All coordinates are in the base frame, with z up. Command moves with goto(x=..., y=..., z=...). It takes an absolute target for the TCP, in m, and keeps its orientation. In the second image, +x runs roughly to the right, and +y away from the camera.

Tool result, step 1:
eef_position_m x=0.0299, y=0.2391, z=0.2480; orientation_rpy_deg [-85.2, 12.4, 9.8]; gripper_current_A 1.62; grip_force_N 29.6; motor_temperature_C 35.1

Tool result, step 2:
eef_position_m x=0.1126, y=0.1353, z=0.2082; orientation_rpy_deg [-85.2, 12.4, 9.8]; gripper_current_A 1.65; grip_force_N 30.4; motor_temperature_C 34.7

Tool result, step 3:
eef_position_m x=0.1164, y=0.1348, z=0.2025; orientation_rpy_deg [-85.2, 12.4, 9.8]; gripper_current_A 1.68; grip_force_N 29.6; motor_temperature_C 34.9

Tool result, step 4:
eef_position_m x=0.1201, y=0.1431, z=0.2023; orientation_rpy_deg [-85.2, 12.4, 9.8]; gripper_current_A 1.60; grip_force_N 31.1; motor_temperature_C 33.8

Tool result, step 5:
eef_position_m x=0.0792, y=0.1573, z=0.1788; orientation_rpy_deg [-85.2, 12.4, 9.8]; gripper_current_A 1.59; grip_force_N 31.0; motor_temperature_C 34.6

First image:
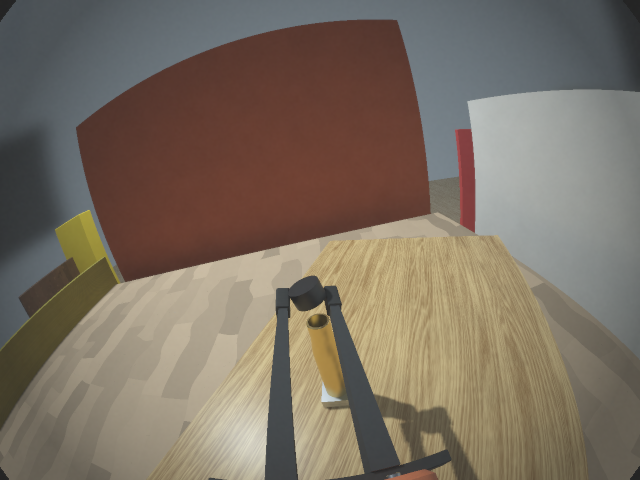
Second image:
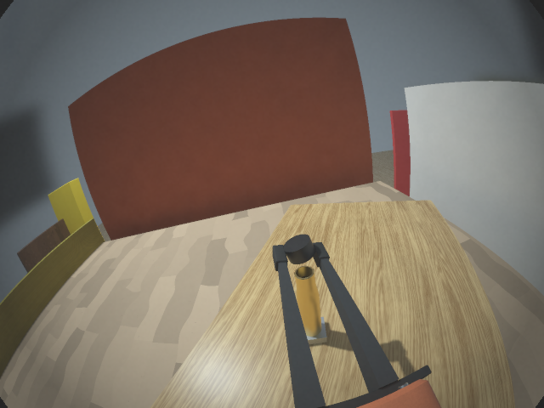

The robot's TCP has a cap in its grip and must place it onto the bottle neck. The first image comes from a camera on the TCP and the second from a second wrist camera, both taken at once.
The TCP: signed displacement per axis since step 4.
x=-0.0409, y=0.0142, z=-0.0235
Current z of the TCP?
0.1788 m
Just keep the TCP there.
goto(x=0.0792, y=0.1573, z=0.1788)
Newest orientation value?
[-85.2, 12.4, 9.8]
